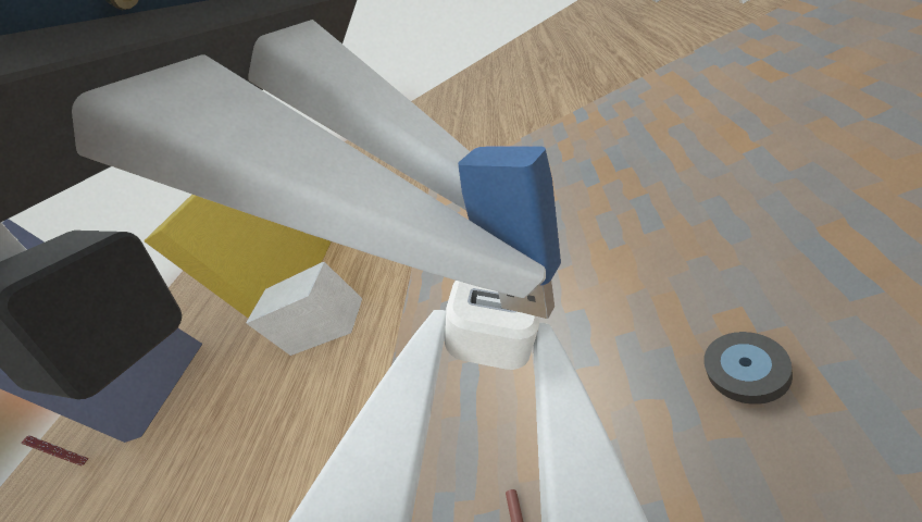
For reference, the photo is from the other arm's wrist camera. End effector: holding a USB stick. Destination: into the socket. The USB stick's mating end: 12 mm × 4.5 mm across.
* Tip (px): (527, 307)
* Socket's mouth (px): (493, 300)
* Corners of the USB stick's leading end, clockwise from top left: (509, 296), (555, 306), (548, 319), (501, 308)
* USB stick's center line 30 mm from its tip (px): (507, 196)
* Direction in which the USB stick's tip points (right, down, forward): [0.22, 0.79, 0.57]
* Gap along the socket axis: 12.1 mm
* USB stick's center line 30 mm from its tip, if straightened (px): (554, 201)
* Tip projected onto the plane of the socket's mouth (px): (519, 339)
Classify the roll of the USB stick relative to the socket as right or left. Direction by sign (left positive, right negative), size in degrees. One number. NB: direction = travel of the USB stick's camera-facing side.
20
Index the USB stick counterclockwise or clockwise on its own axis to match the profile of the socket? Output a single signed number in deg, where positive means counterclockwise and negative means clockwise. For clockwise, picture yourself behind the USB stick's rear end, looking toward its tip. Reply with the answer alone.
20
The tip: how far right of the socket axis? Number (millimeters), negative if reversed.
9.0
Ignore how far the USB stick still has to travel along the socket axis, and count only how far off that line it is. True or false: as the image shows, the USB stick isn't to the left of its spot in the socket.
True
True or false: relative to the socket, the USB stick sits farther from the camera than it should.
False
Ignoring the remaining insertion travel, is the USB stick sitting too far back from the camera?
No.
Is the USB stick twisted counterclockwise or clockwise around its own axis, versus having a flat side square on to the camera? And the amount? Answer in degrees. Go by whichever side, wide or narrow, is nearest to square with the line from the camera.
Clockwise, 31°
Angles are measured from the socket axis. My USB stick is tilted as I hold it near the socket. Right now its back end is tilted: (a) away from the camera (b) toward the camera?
a
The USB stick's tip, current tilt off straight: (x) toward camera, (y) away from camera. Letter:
x
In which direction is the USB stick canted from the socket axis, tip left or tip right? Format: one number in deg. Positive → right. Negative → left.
17
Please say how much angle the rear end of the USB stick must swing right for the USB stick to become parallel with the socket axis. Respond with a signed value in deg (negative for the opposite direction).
17
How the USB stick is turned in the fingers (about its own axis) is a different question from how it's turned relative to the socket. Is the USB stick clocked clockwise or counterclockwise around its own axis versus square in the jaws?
Clockwise
